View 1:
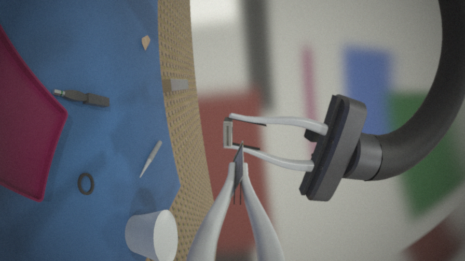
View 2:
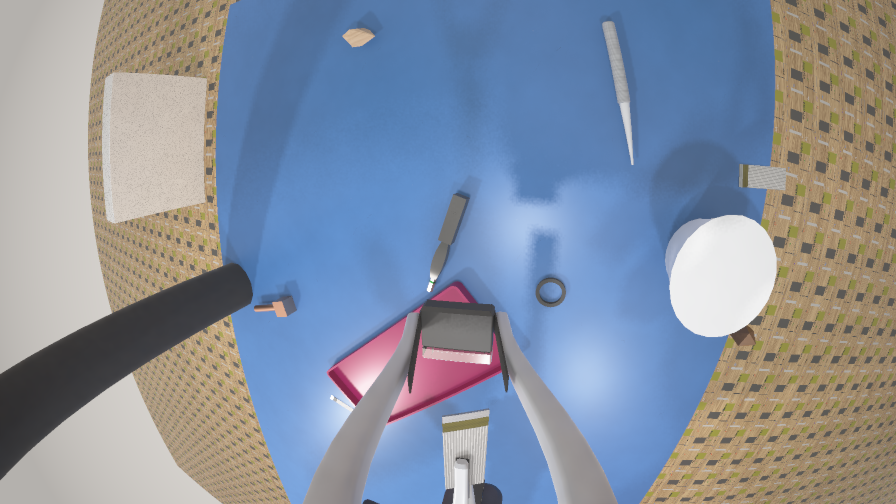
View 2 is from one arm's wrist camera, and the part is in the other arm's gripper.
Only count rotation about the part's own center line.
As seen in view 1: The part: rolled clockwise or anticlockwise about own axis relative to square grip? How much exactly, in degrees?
23° clockwise
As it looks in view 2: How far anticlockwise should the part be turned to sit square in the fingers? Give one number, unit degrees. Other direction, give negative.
-23
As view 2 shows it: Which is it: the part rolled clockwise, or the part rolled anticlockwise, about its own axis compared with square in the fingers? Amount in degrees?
23° anticlockwise
